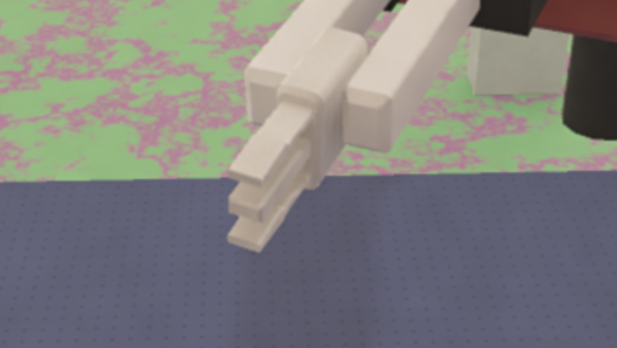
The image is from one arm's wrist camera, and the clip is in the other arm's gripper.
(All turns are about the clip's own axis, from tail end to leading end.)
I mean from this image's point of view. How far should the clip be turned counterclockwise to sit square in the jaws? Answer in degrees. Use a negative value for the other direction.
5
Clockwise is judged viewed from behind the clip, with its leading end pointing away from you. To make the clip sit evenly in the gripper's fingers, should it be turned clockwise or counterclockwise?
Clockwise
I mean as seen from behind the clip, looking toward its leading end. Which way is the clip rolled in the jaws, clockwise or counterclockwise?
Counterclockwise
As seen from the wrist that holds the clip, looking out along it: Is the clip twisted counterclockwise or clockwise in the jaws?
Counterclockwise
